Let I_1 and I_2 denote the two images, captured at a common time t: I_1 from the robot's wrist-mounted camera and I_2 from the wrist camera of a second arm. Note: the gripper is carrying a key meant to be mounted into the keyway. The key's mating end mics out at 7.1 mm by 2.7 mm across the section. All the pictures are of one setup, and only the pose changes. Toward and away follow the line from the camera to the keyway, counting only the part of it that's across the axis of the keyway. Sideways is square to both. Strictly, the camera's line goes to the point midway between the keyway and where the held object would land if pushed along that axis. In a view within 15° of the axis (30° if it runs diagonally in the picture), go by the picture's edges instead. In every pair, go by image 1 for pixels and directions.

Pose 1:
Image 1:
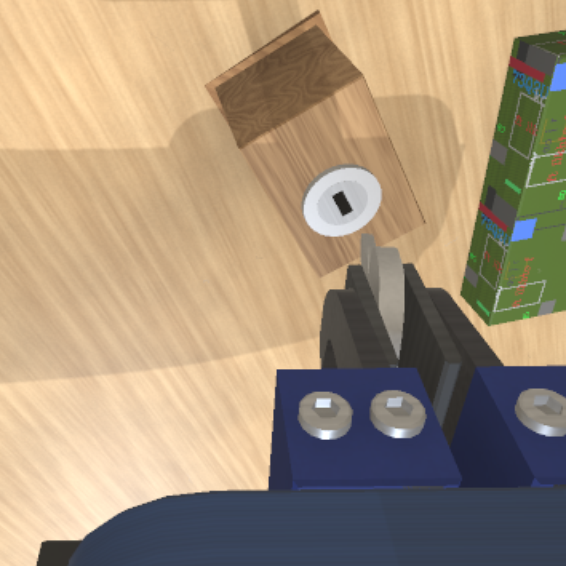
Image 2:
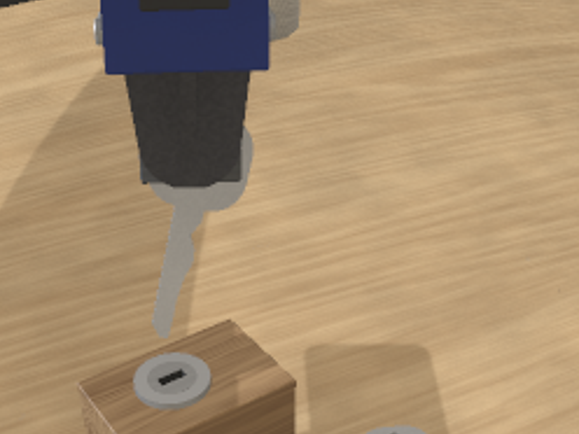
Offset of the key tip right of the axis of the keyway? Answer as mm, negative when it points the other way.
+0.7
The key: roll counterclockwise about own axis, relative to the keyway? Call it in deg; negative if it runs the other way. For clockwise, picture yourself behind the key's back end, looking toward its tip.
-30
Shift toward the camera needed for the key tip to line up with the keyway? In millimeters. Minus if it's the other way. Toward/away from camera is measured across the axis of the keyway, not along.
+1.3
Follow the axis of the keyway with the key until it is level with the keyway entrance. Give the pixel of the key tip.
[347, 205]

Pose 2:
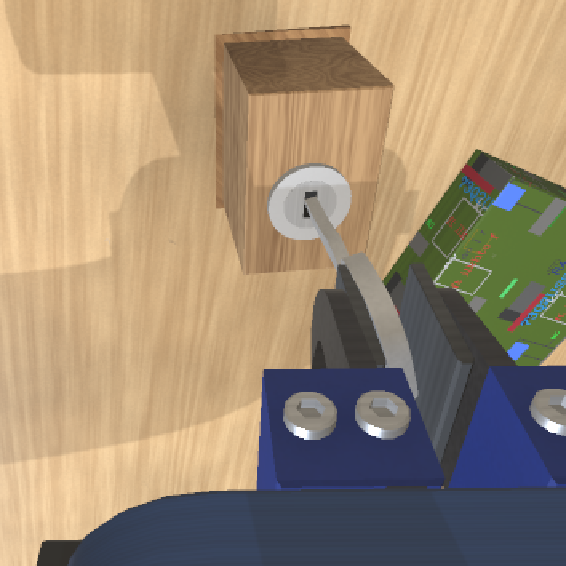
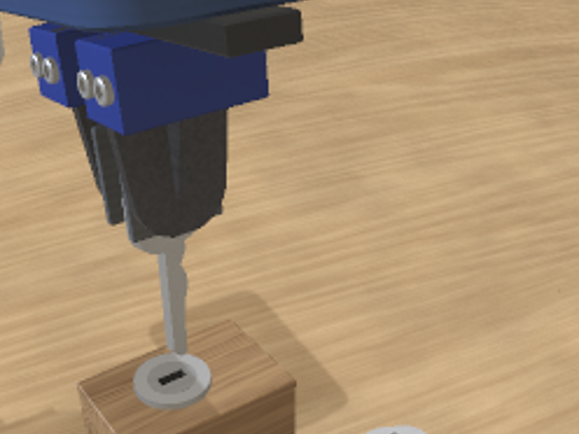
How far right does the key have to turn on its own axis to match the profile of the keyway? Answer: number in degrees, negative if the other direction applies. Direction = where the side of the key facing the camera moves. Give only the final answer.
+18
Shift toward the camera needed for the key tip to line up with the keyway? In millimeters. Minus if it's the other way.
-4.3
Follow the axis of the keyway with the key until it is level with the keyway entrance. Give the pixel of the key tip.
[305, 190]

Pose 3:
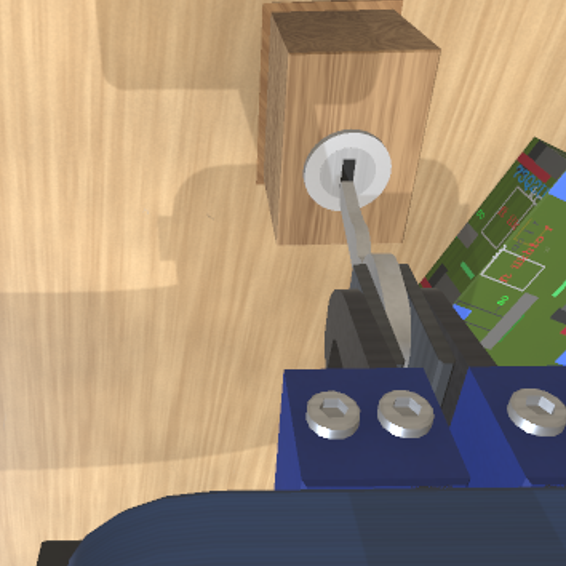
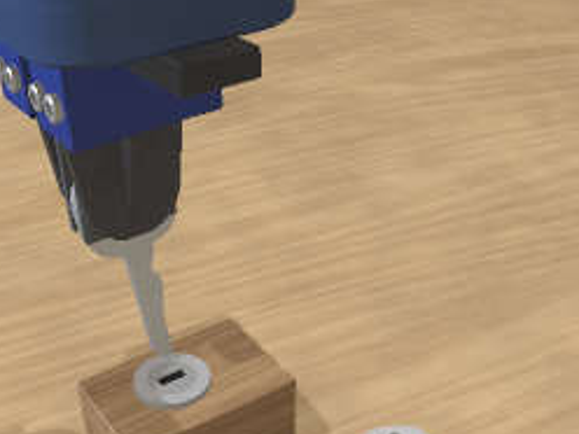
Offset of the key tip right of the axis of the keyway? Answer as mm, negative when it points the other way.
-1.3
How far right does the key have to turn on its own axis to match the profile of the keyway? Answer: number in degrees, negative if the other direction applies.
0
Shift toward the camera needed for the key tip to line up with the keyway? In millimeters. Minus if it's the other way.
-1.1
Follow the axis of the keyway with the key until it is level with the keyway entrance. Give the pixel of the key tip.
[340, 172]

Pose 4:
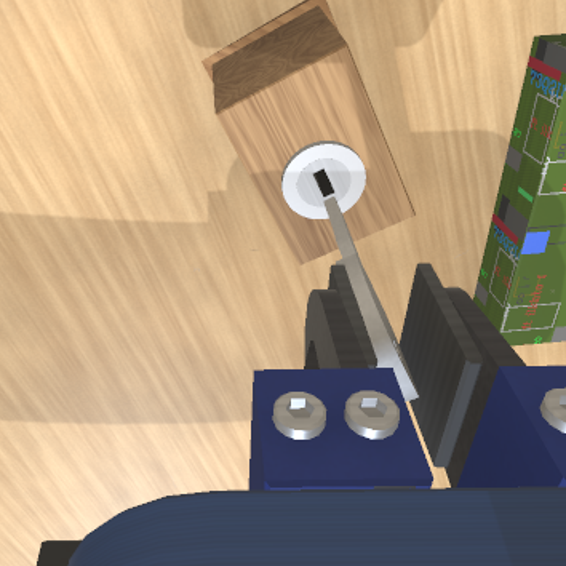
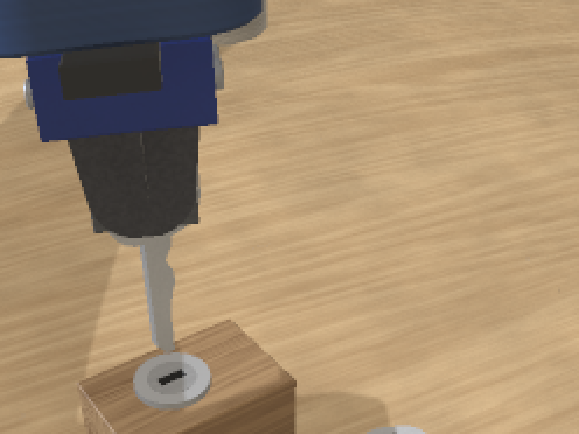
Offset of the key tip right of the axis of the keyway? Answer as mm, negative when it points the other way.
-0.1
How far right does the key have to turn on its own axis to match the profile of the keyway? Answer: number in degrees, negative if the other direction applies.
0
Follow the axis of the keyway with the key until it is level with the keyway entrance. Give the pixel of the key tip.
[323, 183]

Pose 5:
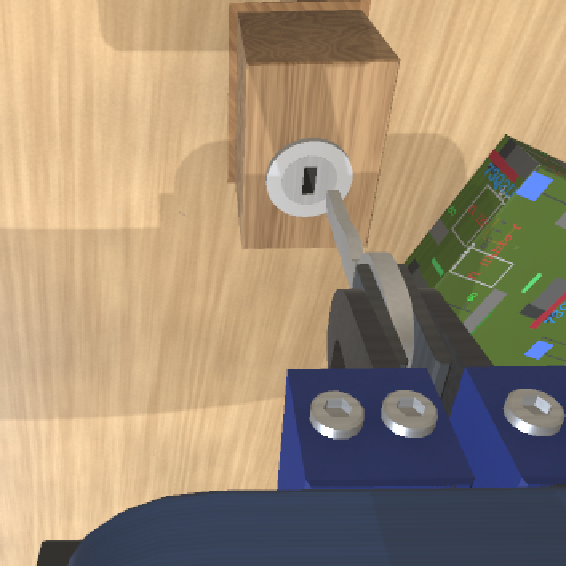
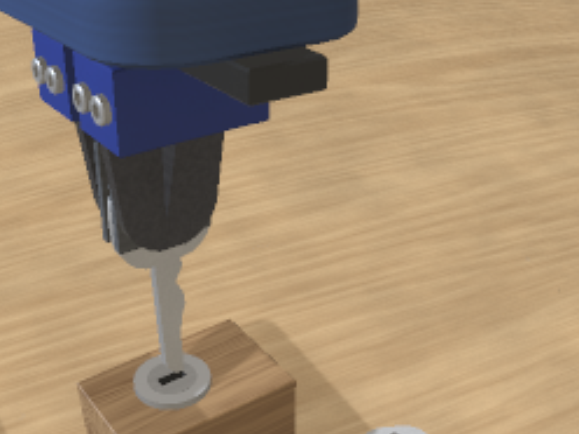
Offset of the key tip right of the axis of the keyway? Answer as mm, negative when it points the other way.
+4.0
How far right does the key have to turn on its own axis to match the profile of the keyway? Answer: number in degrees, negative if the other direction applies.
0
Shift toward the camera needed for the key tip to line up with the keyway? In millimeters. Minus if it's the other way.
+1.7
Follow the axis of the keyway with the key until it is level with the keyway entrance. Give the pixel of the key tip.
[327, 181]
